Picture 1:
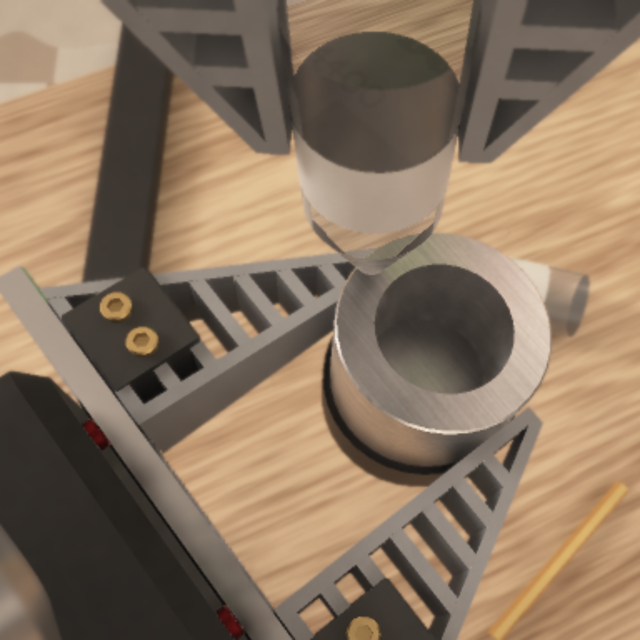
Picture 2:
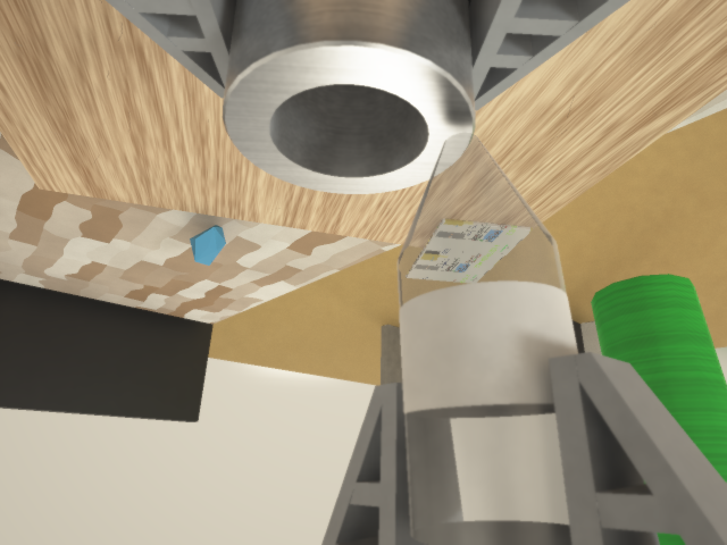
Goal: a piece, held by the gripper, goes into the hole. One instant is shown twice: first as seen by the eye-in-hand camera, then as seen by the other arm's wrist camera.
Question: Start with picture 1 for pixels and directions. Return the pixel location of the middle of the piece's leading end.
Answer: (371, 261)

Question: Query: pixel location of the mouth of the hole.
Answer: (445, 327)

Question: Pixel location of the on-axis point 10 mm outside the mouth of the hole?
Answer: (457, 300)

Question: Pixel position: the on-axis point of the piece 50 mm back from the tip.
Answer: (379, 9)

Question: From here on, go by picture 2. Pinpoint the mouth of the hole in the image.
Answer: (349, 138)

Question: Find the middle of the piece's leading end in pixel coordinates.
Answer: (461, 143)

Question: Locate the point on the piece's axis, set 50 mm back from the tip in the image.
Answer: (506, 530)

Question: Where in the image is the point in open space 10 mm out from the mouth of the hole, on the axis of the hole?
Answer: (347, 197)

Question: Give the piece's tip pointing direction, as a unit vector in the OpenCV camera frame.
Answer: [-0.02, -0.93, 0.36]

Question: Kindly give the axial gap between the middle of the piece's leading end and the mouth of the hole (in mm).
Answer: 2.3 mm

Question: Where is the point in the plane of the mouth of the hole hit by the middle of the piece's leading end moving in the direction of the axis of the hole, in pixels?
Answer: (460, 130)

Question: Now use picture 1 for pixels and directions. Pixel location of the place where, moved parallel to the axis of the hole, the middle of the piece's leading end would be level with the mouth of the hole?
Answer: (370, 268)

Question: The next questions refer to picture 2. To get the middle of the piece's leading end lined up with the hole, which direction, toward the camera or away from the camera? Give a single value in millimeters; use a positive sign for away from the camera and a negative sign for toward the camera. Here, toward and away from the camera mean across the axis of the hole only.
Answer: 1.2

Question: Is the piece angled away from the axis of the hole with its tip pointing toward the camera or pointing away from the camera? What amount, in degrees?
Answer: Away, 3 degrees

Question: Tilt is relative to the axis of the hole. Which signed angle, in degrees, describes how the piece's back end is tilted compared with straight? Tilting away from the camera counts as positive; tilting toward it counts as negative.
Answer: -3°
